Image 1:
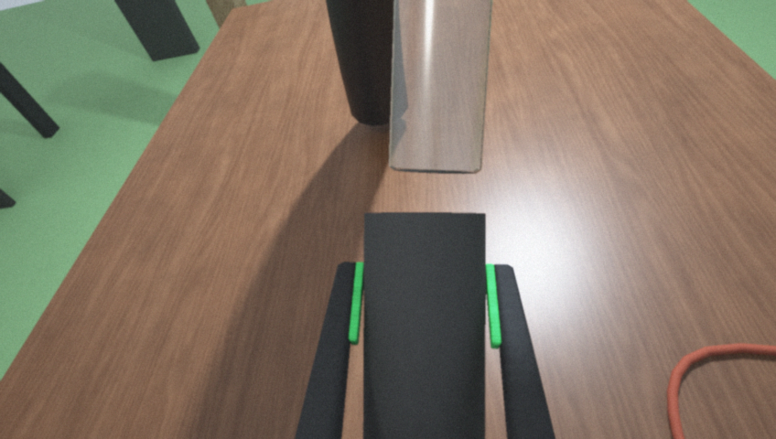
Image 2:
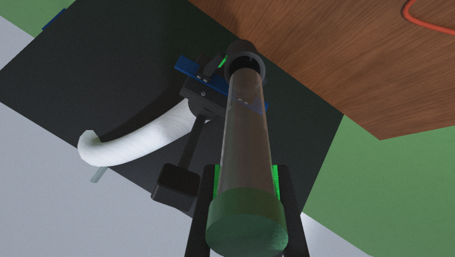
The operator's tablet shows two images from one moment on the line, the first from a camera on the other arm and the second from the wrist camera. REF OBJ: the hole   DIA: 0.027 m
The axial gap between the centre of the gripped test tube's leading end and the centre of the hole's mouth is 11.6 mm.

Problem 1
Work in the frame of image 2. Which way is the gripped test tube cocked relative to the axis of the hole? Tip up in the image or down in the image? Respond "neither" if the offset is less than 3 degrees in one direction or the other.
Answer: Up
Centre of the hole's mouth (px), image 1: (424, 213)
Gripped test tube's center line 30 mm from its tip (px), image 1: (440, 58)
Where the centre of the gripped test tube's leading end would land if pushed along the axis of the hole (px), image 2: (244, 78)
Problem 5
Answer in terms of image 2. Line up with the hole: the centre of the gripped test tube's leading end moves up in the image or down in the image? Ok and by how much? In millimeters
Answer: Up, 5 mm
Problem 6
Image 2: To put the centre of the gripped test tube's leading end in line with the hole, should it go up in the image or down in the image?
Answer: Up
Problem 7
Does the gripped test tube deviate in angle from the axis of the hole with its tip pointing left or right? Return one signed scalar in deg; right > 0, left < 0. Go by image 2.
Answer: 2
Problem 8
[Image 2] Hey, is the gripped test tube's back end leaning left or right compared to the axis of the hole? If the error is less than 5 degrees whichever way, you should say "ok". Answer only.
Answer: ok
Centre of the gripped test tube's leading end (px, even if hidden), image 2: (245, 82)
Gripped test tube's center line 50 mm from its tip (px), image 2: (245, 115)
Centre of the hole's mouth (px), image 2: (244, 72)
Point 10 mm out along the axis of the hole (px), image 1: (424, 178)
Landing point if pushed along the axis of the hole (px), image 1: (434, 213)
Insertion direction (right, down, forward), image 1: [0.00, 1.00, 0.00]
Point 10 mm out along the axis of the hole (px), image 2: (245, 75)
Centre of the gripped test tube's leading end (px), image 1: (434, 171)
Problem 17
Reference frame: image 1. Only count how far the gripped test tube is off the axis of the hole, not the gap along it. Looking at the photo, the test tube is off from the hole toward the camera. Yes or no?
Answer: Yes
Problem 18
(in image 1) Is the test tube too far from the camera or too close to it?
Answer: Too close to the camera, by 4 mm.
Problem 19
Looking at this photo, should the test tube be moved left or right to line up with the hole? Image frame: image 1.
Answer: It should be moved left.
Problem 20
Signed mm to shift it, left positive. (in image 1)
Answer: 3 mm
